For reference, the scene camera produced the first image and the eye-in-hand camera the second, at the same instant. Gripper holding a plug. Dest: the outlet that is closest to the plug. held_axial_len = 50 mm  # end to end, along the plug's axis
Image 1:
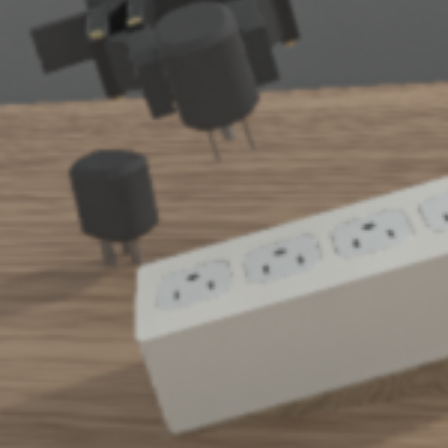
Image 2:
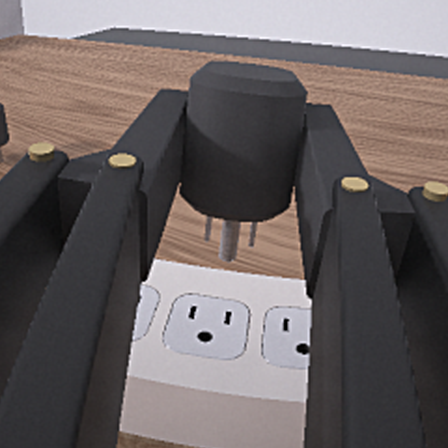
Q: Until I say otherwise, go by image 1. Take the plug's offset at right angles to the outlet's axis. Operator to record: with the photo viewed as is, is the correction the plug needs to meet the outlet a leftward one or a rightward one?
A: Rightward

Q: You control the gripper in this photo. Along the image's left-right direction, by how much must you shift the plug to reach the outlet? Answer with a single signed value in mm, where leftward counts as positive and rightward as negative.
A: -4.9 mm

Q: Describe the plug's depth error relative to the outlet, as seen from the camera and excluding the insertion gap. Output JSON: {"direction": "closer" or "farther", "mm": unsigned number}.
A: {"direction": "farther", "mm": 10.5}

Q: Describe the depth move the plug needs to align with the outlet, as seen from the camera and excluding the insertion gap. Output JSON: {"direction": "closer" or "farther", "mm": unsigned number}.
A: {"direction": "closer", "mm": 10.5}

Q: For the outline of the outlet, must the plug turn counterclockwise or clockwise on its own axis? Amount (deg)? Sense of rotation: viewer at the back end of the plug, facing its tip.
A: clockwise, 4°

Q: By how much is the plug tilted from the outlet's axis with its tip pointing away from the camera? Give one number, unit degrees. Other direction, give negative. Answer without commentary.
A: +8
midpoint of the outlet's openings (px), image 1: [281, 258]
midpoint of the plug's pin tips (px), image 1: [232, 145]
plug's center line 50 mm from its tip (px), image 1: [191, 23]
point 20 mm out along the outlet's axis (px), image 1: [266, 209]
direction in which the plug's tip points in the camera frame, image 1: [0.30, 0.85, 0.44]
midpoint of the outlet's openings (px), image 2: [207, 324]
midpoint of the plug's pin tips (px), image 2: [228, 248]
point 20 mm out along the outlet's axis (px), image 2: [211, 283]
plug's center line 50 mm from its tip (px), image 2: [250, 71]
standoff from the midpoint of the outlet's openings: 4.32 cm
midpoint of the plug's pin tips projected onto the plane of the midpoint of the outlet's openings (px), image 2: [218, 348]
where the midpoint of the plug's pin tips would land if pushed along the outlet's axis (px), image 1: [265, 251]

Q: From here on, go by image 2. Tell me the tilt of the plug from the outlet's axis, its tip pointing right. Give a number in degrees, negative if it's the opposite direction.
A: -1

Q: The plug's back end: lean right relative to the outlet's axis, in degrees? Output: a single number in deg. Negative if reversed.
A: +1
